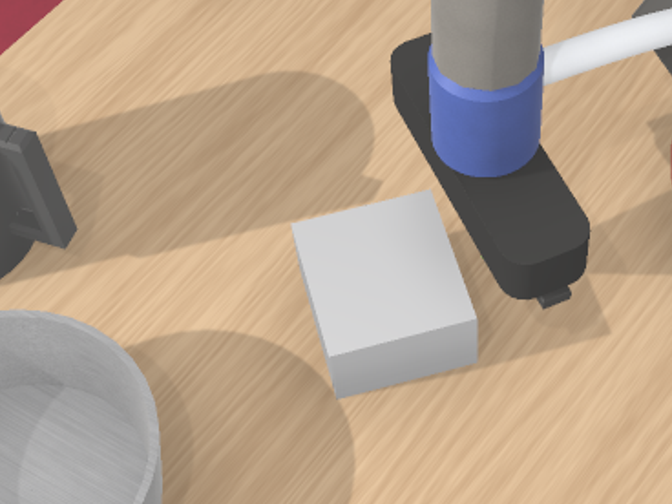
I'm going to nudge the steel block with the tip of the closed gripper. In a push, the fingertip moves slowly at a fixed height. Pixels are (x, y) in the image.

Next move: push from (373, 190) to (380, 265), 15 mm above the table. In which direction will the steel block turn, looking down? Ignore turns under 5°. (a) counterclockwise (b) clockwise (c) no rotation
c
